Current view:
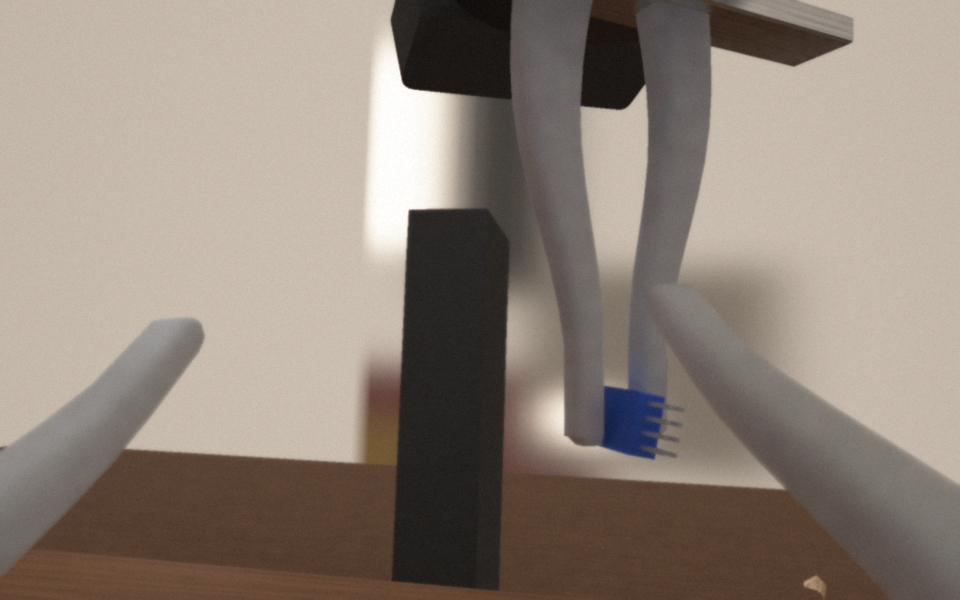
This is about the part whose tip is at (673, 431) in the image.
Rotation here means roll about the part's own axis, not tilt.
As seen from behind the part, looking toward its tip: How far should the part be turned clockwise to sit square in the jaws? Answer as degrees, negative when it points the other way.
13
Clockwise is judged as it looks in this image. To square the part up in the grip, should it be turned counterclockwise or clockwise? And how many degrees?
13° counterclockwise
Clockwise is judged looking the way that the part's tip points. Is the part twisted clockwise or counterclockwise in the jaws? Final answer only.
Counterclockwise
